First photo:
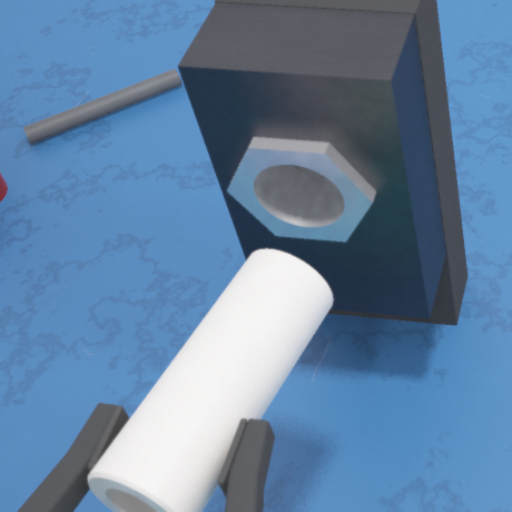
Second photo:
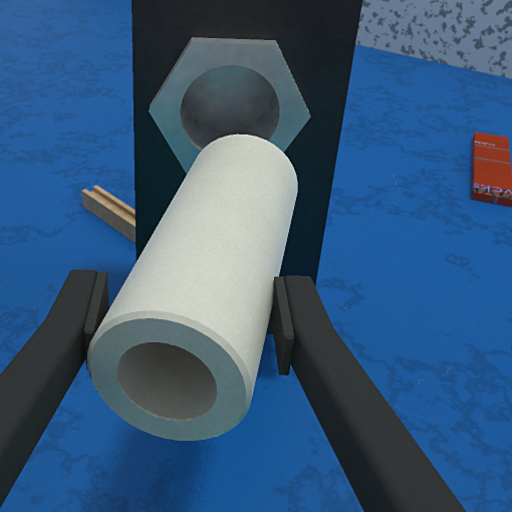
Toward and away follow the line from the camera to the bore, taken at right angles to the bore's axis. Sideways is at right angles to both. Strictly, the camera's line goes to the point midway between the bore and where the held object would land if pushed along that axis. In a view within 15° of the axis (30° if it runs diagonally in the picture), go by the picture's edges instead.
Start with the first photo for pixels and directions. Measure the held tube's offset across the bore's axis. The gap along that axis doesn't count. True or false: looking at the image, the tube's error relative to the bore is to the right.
True

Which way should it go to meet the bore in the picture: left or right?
Left

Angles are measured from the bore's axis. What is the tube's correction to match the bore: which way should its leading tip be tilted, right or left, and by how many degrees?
Left, 12.1 degrees

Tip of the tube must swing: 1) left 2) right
1

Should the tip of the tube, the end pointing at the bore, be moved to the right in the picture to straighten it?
No

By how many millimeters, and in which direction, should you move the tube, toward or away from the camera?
8.0 mm toward the camera

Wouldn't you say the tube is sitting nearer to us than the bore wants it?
No

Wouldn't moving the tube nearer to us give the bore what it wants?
Yes
